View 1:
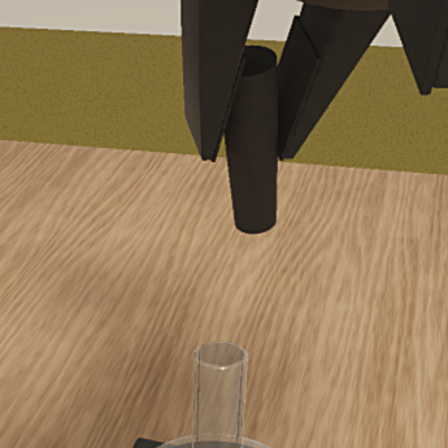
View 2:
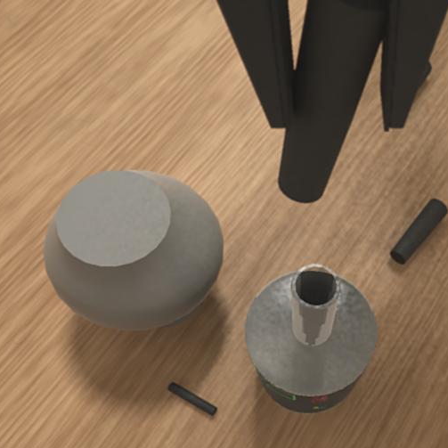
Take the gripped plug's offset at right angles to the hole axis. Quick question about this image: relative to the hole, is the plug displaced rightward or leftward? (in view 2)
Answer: It's displaced leftward.

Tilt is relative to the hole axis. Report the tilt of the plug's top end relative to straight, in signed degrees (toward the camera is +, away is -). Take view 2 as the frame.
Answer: -11°

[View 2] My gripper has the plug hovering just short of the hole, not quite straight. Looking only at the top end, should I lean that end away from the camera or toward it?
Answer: Toward the camera.

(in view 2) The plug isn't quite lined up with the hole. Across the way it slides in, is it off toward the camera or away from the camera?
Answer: away

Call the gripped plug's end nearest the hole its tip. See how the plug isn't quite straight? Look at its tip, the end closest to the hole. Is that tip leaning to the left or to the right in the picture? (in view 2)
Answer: Left

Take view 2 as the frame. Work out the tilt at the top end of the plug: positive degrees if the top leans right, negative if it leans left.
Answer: +10°
